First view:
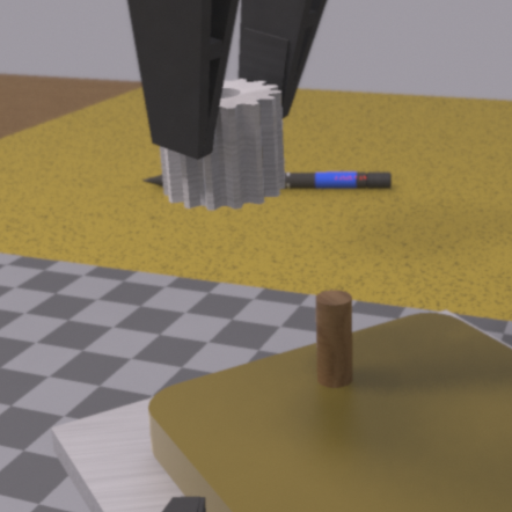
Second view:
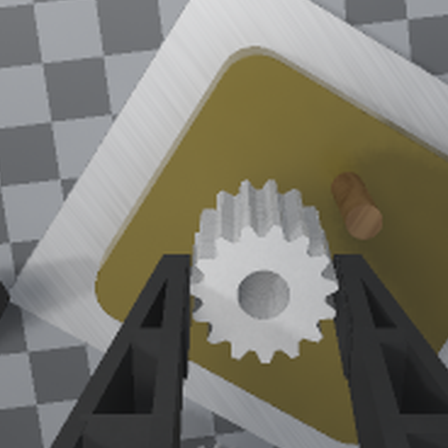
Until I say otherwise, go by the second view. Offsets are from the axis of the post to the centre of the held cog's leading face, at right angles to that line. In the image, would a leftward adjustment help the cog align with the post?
No
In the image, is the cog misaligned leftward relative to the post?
Yes
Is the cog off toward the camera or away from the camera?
toward the camera
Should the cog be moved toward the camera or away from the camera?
away from the camera
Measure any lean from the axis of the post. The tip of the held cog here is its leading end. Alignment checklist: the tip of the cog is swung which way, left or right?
right
